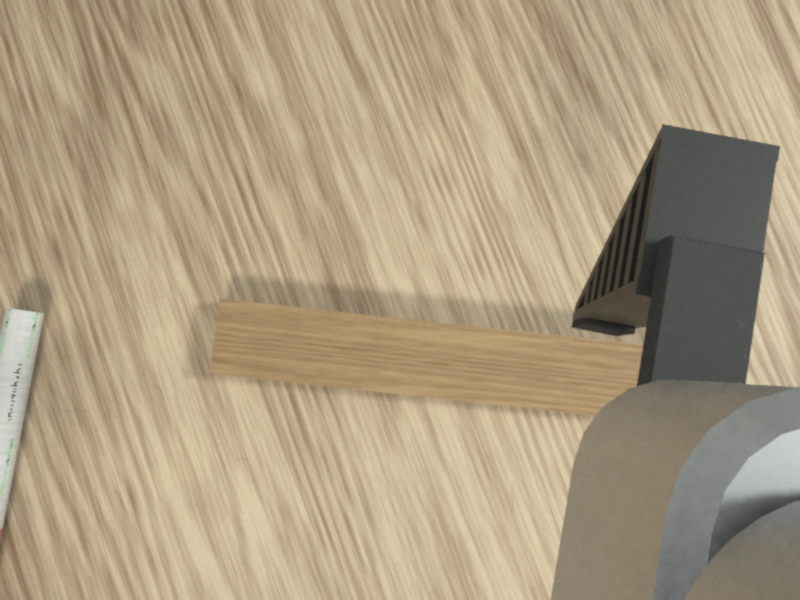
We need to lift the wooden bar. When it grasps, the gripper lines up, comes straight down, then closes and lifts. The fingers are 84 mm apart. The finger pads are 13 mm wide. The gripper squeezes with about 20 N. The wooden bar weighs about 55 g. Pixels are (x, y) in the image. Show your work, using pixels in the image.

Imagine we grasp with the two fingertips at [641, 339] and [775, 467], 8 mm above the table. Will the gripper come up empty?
Way in: a finger hits the wooden bar at [633, 346].
Answer: Yes.
